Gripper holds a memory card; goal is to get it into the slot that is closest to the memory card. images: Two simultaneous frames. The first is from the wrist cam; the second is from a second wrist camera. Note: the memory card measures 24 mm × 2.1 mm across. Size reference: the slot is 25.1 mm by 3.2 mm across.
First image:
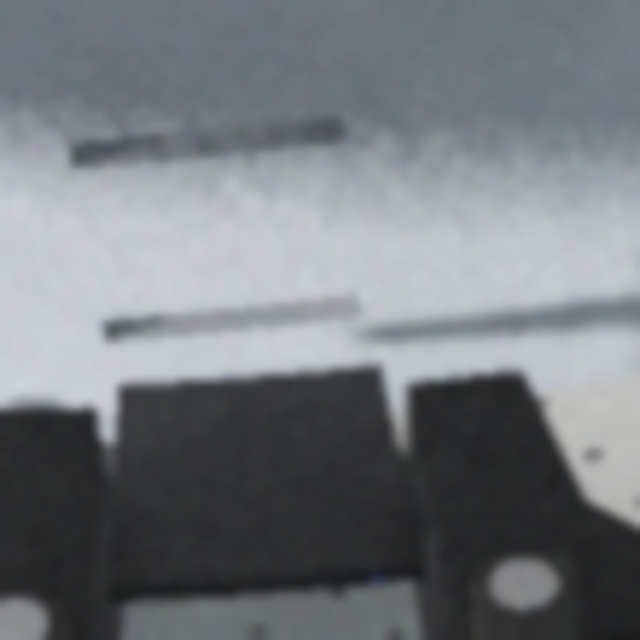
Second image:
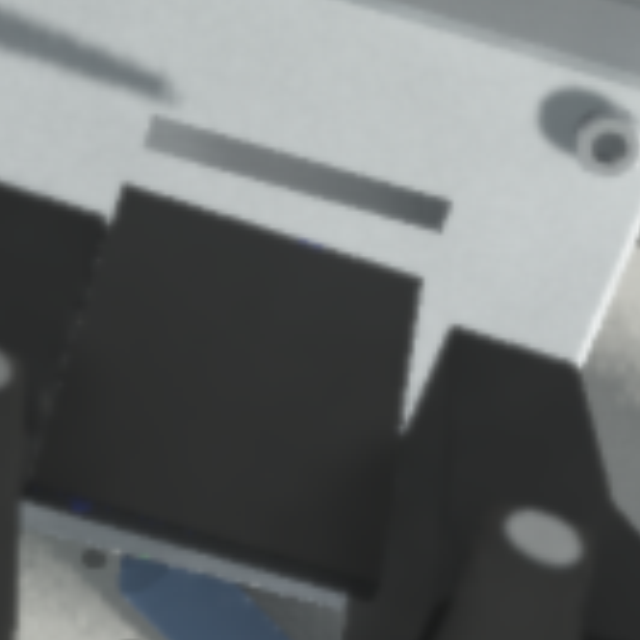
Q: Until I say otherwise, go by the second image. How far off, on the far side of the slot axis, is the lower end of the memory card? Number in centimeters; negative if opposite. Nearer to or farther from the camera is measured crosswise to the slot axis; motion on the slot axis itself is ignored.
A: 0.05
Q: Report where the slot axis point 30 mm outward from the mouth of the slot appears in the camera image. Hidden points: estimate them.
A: (265, 374)
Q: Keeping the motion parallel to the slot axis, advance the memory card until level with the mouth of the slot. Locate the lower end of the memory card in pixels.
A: (282, 176)
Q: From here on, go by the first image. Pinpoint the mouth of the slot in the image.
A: (232, 320)
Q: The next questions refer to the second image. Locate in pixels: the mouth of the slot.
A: (298, 174)
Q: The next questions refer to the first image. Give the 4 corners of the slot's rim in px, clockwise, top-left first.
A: (99, 319), (362, 293), (364, 317), (103, 343)
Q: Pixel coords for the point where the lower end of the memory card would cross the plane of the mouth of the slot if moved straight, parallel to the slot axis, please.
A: (244, 314)
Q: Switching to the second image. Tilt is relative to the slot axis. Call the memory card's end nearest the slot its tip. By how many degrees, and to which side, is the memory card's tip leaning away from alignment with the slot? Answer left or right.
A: 1.7 degrees, right
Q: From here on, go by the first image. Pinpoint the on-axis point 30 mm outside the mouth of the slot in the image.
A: (249, 540)
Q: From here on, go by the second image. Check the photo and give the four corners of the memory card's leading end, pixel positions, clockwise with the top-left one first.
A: (123, 179), (424, 275), (415, 294), (117, 199)
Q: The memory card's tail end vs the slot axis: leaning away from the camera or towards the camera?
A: Away
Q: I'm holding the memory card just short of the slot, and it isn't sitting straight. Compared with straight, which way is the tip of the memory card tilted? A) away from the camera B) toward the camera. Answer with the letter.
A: B
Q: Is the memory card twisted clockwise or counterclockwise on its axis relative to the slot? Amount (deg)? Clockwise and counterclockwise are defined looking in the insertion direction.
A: 2.1 deg clockwise
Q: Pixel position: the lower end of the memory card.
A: (271, 237)
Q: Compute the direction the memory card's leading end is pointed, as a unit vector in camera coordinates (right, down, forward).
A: [0.09, -0.70, 0.71]
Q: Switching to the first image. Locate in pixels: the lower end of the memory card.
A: (250, 382)
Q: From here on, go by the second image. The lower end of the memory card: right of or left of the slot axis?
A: Left
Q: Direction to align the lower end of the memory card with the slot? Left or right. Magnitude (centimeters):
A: 0.12 cm right
